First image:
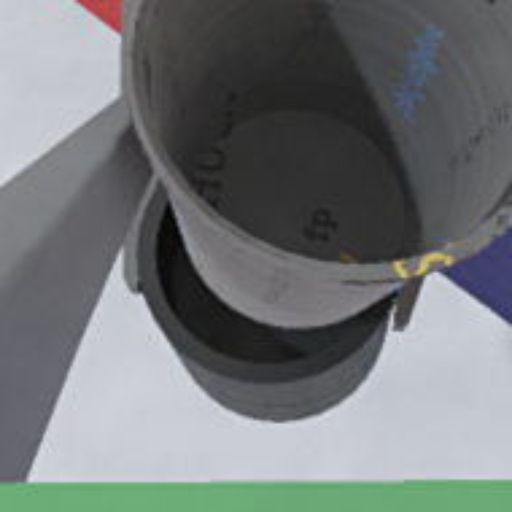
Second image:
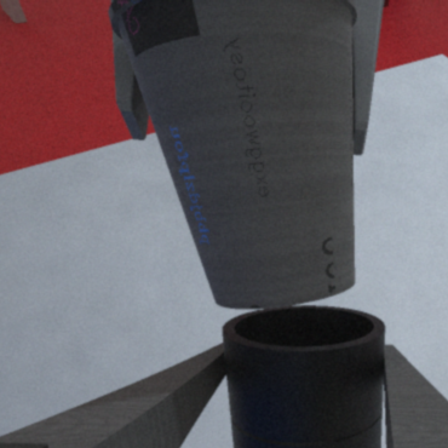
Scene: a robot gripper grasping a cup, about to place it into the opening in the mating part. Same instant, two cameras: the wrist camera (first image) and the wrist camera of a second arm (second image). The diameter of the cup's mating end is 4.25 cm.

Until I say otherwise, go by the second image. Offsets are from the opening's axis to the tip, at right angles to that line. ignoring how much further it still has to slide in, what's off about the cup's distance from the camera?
it's too close
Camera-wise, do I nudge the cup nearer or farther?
farther
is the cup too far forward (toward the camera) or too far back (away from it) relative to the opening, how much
too far forward, 3.0 mm
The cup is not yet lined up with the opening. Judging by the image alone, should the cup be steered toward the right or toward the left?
Toward the right
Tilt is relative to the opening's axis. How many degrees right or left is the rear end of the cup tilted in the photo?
7° left.
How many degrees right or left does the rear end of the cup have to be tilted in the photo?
7° right.
